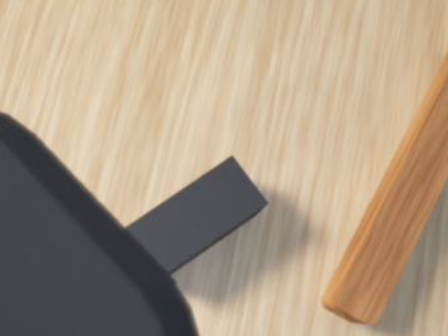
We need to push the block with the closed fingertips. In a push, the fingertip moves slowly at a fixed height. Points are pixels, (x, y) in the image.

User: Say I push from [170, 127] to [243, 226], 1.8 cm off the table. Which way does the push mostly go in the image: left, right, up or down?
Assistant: down

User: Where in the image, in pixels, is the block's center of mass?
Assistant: [192, 222]

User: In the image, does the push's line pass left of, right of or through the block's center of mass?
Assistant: Right of it

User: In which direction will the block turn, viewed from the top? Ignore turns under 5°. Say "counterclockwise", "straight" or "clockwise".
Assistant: clockwise
